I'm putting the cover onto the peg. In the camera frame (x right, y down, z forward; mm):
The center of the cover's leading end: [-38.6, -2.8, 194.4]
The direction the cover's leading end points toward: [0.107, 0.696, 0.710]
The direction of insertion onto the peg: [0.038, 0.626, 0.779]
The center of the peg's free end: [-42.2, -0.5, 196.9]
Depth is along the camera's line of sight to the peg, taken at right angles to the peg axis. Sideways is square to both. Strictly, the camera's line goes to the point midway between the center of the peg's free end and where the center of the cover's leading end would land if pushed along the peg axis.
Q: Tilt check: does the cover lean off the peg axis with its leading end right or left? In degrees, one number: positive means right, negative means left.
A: 2
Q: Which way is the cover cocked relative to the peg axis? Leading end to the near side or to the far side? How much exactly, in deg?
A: near side, 7°
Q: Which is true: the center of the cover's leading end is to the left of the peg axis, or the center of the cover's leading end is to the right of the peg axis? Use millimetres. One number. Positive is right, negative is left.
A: 3.6
